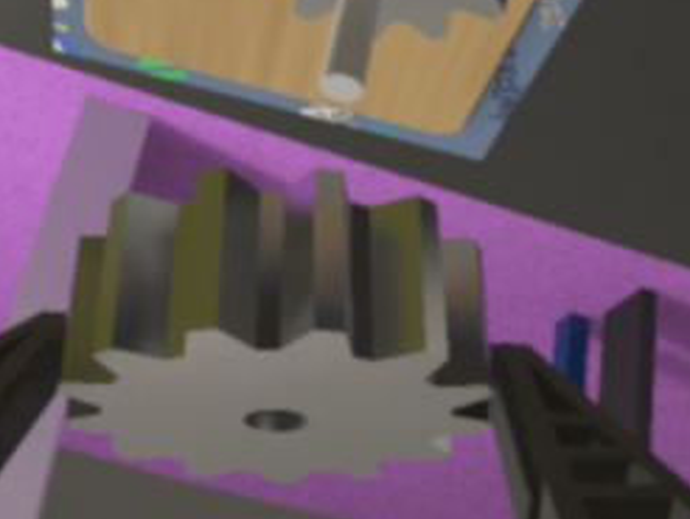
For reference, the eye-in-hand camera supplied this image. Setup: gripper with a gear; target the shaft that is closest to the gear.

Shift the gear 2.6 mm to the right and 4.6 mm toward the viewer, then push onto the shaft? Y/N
No. Swing the gear's tail end 10 degrees to the left and 4 degrees away from the viewer, pivoting on its leading end. Then make that move, and slide it straight on.
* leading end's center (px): (278, 280)
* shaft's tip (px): (341, 88)
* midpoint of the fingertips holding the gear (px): (281, 350)
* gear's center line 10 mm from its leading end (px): (277, 350)
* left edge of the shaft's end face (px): (319, 83)
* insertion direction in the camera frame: [0.12, -0.84, 0.52]
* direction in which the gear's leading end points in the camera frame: [-0.05, -0.84, 0.54]
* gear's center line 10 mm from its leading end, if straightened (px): (263, 350)
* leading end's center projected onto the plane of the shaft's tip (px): (318, 102)
